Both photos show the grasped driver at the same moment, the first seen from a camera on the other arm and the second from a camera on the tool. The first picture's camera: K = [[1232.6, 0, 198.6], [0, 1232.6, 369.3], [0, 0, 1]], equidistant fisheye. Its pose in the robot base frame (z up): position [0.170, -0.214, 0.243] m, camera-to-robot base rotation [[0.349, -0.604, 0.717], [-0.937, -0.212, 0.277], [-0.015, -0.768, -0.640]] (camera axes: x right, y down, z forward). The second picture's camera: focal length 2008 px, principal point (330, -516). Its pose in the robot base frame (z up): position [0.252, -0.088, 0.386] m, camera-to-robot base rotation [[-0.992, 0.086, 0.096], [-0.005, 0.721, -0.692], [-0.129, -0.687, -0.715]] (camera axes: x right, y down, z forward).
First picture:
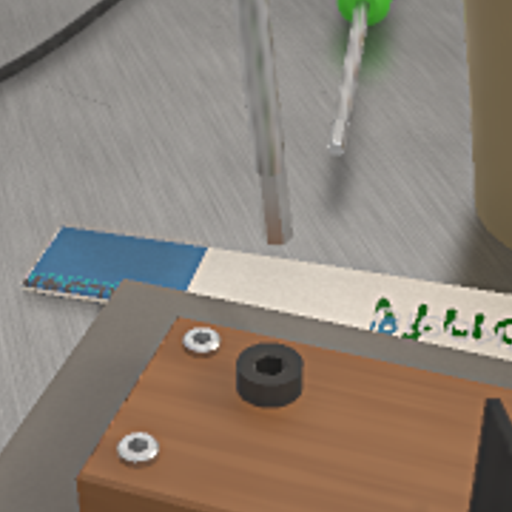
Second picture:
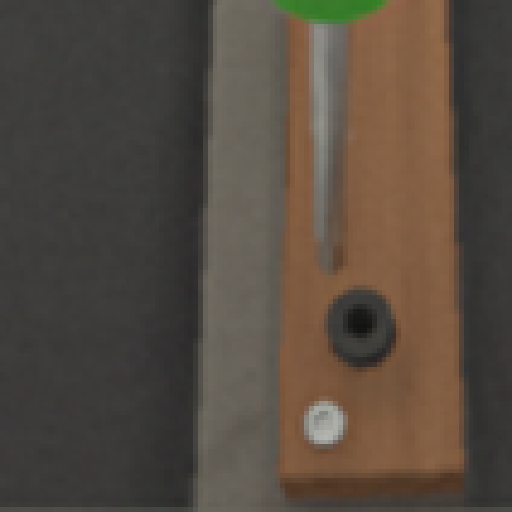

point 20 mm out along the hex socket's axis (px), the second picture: (338, 251)
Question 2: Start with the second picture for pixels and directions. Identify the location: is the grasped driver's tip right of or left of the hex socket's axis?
left
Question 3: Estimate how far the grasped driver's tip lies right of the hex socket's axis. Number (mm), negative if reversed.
-1
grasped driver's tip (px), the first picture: (277, 237)
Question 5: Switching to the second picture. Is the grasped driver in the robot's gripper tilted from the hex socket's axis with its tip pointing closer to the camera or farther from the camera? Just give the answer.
farther
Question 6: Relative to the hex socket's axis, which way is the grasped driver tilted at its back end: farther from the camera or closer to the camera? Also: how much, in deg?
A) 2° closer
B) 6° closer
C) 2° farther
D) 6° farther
B
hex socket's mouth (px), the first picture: (270, 363)
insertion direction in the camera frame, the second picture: [0.13, 0.69, 0.72]
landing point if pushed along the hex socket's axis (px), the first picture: (274, 357)
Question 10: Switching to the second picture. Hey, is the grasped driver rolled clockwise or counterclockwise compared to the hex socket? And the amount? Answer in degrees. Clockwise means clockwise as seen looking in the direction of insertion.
Unclear from this view: somewhere between 10° clockwise and 25° counterclockwise. A closer look or another angle would help.
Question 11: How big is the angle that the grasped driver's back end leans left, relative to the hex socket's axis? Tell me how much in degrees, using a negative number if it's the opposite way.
-6
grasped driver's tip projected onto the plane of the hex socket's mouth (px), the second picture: (349, 321)
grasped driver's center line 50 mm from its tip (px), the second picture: (330, 76)
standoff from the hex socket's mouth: 17 mm
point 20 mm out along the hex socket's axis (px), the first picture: (273, 223)
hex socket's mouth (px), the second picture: (359, 321)
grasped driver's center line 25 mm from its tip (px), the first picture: (255, 46)
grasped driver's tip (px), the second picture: (330, 260)
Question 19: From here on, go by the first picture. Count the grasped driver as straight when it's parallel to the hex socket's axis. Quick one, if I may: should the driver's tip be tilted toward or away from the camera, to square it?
Toward
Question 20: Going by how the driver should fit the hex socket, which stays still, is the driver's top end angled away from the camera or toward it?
The top end is angled 6 degrees toward the camera.
